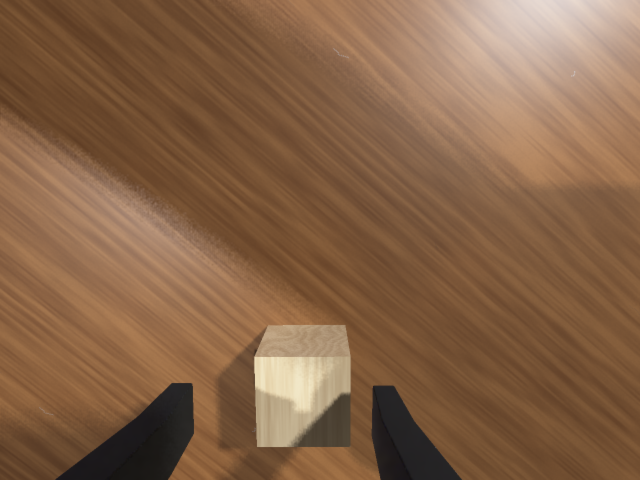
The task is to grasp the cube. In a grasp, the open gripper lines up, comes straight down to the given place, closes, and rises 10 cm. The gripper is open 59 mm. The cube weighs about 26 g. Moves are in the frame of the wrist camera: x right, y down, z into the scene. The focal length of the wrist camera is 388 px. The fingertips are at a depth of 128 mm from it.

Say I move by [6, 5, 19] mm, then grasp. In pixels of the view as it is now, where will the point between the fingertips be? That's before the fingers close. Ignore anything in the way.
[302, 402]

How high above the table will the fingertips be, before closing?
32 mm

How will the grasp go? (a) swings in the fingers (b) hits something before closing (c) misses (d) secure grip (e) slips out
d

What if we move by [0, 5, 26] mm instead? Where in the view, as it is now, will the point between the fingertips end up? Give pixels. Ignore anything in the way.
[288, 394]

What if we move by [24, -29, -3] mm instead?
[356, 324]

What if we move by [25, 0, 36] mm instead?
[351, 372]

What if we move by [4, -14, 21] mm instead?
[297, 349]

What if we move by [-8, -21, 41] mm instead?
[273, 320]
